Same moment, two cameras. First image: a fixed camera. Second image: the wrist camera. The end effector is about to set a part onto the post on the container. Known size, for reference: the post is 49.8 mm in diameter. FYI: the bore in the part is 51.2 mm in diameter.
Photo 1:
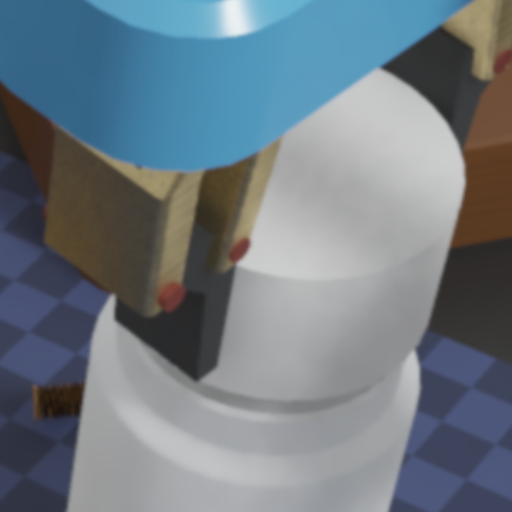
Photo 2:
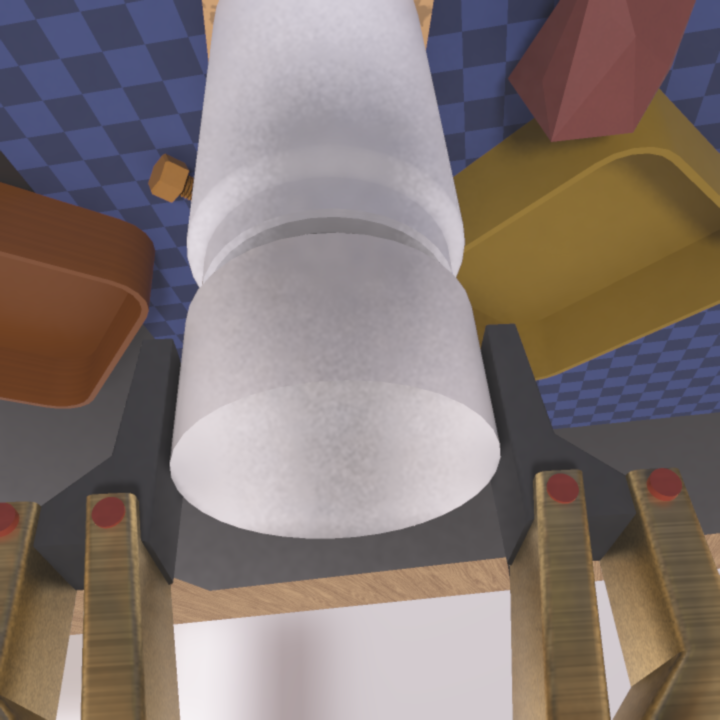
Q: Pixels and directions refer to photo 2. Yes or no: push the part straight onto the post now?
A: Yes. It's lined up and straight, so push it straight on.
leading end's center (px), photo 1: (270, 281)
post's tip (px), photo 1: (266, 309)
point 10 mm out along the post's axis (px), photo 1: (274, 269)
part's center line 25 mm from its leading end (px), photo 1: (292, 176)
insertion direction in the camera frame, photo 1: [-0.02, 0.66, 0.75]
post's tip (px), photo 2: (329, 308)
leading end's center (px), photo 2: (331, 336)
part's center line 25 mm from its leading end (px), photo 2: (336, 451)
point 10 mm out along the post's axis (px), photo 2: (331, 349)
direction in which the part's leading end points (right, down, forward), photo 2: [-0.06, -0.80, 0.60]
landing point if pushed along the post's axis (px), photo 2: (329, 309)
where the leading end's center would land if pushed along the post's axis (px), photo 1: (265, 308)
